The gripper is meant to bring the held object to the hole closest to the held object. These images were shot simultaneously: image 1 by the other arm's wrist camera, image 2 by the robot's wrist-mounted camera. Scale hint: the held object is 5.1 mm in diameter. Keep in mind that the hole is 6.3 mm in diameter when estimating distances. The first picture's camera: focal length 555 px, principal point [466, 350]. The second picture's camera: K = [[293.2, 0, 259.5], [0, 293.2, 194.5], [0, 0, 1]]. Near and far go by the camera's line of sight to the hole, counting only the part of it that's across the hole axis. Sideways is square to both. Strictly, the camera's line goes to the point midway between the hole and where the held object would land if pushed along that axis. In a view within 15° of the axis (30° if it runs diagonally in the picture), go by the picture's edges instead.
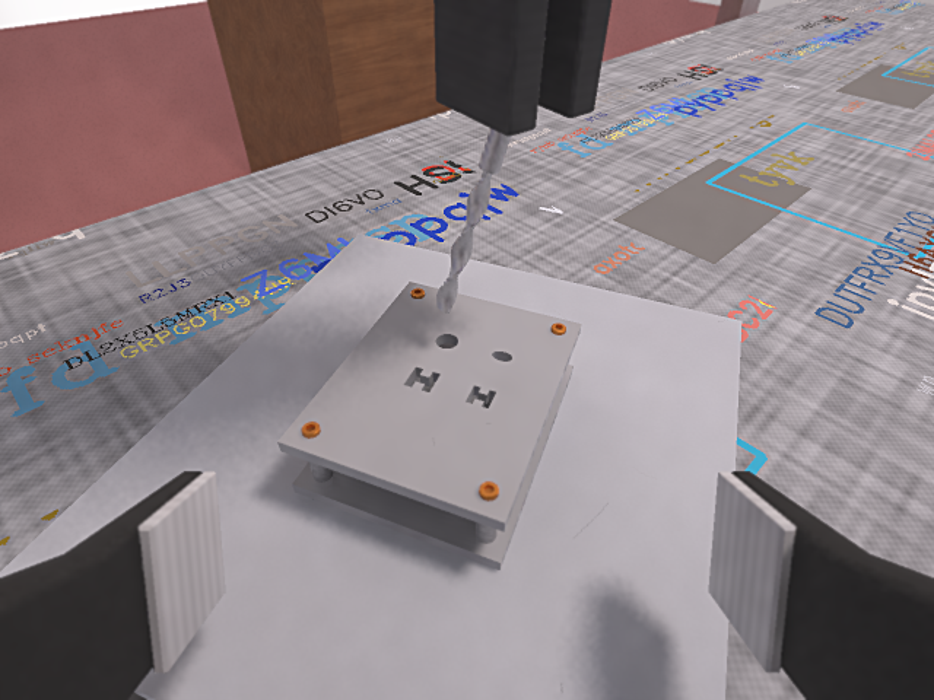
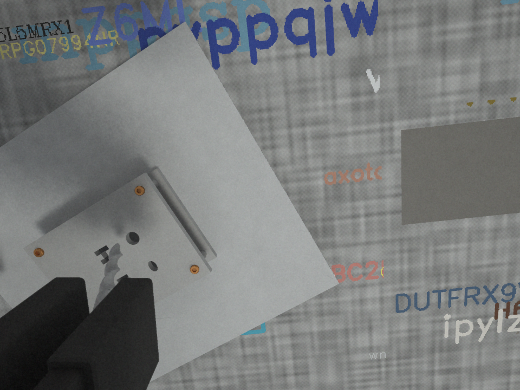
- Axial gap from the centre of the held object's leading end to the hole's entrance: 12.1 mm
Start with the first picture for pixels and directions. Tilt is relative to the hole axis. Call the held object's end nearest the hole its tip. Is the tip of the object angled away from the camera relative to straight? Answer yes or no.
no
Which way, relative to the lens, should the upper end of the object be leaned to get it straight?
Toward the lens
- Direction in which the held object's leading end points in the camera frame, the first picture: [-0.31, 0.82, 0.48]
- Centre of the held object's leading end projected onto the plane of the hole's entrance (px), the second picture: [129, 238]
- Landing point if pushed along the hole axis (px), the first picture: [443, 343]
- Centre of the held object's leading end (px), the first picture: [442, 308]
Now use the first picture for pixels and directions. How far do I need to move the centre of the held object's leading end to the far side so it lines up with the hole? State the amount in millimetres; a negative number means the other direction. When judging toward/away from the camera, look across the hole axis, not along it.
0.8
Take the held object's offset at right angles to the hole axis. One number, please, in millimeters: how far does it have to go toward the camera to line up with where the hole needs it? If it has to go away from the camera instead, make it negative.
-0.8 mm
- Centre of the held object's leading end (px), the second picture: [117, 248]
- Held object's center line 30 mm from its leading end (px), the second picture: [108, 285]
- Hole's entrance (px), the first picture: [447, 341]
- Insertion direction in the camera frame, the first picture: [-0.01, 0.74, 0.67]
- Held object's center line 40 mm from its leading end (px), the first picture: [492, 157]
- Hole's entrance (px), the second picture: [132, 238]
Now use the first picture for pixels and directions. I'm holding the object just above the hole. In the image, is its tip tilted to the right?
No
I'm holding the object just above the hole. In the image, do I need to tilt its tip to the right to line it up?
Yes
